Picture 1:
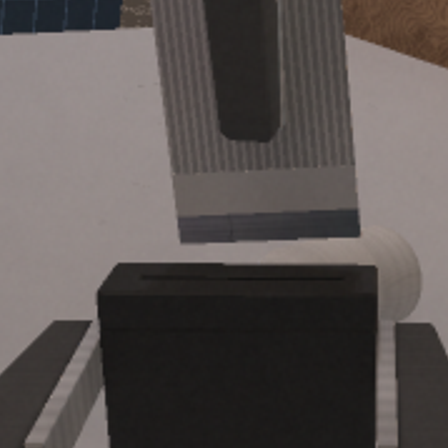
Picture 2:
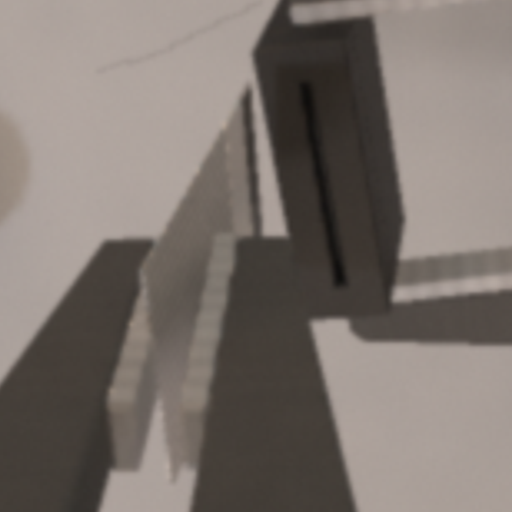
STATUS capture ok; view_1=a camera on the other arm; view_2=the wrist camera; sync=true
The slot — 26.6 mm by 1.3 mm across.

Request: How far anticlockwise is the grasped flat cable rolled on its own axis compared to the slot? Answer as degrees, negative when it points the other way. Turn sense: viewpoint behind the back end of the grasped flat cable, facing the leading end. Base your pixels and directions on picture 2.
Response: -8
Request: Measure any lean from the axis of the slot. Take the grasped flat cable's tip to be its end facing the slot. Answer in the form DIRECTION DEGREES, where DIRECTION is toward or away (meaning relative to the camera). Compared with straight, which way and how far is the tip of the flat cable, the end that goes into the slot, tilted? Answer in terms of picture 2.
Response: toward 7
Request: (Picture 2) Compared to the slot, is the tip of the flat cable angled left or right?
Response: Right.
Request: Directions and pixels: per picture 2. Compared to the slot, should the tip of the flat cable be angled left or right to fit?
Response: Left.
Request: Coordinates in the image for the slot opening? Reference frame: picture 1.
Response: (241, 277)
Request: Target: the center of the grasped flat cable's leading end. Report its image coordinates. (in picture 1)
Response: (269, 240)
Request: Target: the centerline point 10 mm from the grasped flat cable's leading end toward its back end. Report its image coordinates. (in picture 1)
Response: (262, 169)
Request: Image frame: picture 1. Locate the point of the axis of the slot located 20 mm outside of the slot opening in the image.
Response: (236, 130)
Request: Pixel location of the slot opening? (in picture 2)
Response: (323, 188)
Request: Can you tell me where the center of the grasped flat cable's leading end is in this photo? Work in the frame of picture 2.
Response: (257, 181)
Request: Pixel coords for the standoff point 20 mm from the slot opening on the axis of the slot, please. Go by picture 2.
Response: (296, 277)
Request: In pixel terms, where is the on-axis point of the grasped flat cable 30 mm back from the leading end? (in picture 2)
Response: (174, 350)
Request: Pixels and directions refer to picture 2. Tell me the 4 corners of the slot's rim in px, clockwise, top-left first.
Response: (298, 84), (309, 83), (346, 285), (335, 286)
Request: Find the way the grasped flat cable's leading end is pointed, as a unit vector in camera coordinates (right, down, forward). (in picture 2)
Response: [0.17, -0.48, 0.86]
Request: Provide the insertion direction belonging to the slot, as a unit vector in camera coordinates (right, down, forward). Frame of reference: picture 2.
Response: [0.09, -0.39, 0.92]
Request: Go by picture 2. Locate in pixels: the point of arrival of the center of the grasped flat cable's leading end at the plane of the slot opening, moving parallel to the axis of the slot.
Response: (261, 170)
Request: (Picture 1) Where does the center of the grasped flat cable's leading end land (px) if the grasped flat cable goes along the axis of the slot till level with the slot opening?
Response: (270, 259)
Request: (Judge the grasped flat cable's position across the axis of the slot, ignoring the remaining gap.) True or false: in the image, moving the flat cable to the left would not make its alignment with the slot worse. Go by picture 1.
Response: True
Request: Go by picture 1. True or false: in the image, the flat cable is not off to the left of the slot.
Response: True
